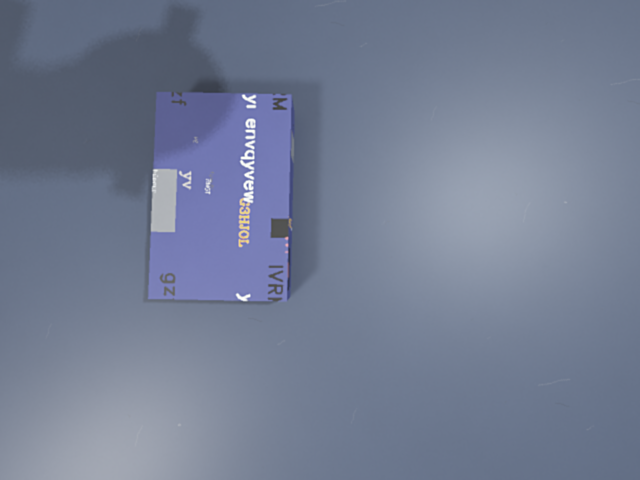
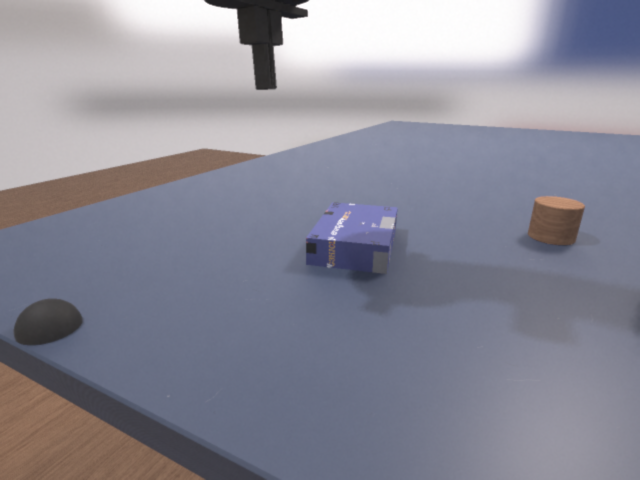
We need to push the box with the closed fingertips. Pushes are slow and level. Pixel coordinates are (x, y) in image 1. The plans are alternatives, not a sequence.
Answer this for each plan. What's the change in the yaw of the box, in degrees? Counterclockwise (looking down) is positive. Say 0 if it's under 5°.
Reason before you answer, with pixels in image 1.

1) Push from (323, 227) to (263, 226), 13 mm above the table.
Center of mass: (226, 199)
Looking along the push, its line passes 16 mm left of the center of mass.
Pushing on the left turns it clockwise.
Answer: -12

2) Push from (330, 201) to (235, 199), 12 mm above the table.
Center of mass: (226, 199)
The line of the push goes through the center of mass.
That leaves almost no lever to turn it.
Answer: 0

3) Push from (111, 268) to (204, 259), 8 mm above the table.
Center of mass: (226, 199)
Looking along the push, its line passes 36 mm right of the center of mass.
Pushing on the right turns it counterclockwise.
Answer: 20

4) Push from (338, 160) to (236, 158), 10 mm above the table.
Center of mass: (226, 199)
Looking along the push, its line passes 27 mm right of the center of mass.
Pushing on the right turns it counterclockwise.
Answer: 24

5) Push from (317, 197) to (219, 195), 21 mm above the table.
Center of mass: (226, 199)
Looking along the push, its line passes 1 mm right of the center of mass.
That leaves almost no lever to turn it.
Answer: 0

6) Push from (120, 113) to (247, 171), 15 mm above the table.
Center of mass: (226, 199)
Looking along the push, its line passes 21 mm left of the center of mass.
Pushing on the left turns it clockwise.
Answer: -34
